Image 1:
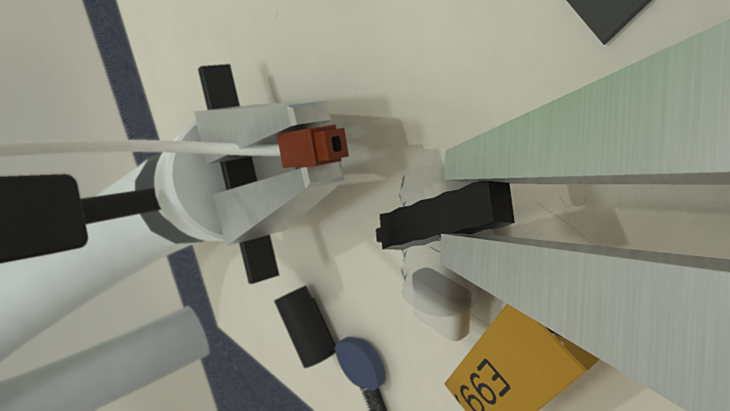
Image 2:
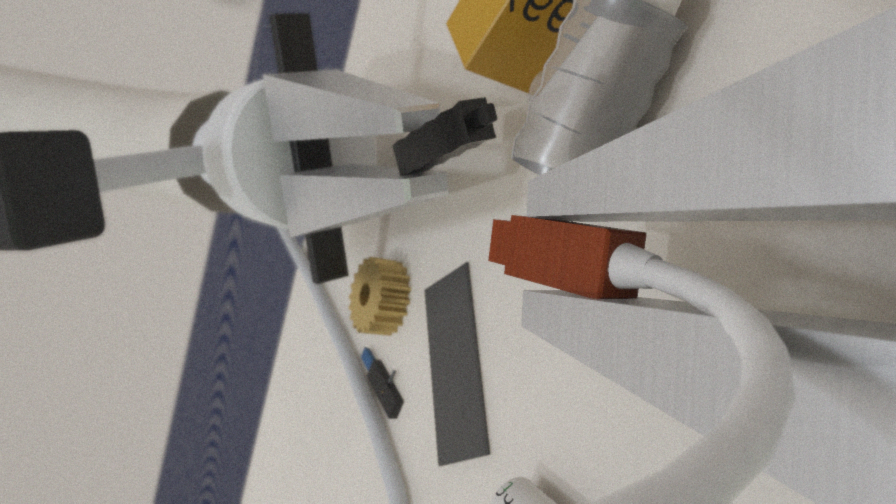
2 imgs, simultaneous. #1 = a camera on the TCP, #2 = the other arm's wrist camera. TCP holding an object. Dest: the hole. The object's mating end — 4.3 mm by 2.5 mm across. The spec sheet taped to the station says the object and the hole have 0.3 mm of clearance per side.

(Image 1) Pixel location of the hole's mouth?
(336,143)

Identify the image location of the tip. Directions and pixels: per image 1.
(379,235)

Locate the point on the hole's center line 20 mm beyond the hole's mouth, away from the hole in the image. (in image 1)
(373,139)

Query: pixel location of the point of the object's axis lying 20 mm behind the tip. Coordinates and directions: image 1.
(424,222)

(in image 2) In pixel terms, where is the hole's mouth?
(503,240)

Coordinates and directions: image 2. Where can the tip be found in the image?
(491,112)

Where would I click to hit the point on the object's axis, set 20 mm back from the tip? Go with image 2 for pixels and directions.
(449,135)

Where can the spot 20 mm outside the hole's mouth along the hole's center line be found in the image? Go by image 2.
(451,230)

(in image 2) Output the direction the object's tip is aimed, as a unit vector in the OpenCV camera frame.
[0.48, -0.11, -0.87]

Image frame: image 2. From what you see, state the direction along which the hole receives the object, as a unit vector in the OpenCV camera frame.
[0.55, 0.14, -0.82]

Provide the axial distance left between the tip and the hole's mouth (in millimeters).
12

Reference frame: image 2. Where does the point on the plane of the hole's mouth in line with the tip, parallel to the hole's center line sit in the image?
(527,109)

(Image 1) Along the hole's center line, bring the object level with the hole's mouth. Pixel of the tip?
(357,231)

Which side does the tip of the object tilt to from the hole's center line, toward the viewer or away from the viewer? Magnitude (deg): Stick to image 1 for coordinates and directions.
2.5 degrees toward

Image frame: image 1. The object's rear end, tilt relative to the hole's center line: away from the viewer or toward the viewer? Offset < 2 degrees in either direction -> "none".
away

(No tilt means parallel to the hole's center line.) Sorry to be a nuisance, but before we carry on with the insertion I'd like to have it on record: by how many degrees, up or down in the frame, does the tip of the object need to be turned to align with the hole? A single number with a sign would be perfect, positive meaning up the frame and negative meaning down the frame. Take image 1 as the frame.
+14.8°

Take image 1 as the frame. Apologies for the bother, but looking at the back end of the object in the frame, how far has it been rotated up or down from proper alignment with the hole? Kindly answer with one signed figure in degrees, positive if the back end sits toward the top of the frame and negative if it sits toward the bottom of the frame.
+14.8°

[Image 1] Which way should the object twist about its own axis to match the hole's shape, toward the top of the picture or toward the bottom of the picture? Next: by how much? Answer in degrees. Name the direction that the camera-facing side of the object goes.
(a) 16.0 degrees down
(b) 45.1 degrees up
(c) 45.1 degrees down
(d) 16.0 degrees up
a

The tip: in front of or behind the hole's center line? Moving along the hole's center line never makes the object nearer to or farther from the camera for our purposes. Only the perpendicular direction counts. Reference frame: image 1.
behind

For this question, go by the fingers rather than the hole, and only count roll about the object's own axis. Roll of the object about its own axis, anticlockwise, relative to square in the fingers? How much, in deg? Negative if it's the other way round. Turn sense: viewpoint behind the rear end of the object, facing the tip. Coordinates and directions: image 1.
-1.4

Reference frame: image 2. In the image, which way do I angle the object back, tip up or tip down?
Tip down

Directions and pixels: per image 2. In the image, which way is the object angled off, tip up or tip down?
Tip up
